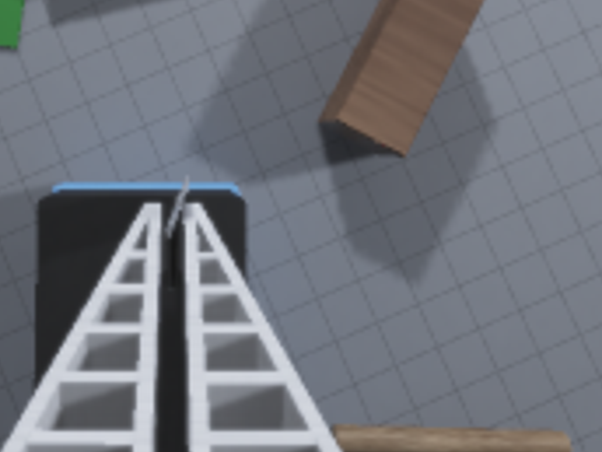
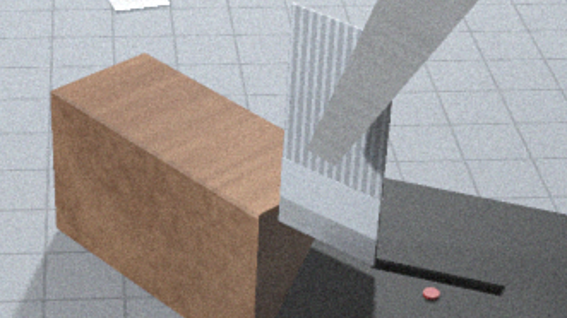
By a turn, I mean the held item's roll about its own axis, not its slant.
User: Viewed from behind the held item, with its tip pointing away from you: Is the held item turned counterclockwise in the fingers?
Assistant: No
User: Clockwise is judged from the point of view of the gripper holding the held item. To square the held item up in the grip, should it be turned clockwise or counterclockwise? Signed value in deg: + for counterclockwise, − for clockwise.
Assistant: +20
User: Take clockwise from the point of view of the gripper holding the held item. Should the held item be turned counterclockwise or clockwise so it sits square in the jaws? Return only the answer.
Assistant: Counterclockwise
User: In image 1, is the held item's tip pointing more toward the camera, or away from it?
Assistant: Away
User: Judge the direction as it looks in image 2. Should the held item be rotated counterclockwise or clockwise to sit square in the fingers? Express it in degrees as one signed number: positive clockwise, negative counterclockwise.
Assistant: -20
